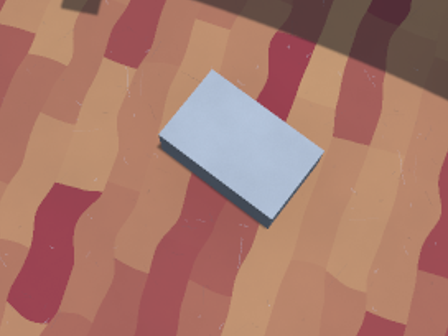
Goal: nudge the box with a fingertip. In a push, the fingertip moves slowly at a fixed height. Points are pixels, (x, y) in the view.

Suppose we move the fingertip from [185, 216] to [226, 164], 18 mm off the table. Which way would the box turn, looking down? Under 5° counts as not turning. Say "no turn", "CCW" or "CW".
no turn
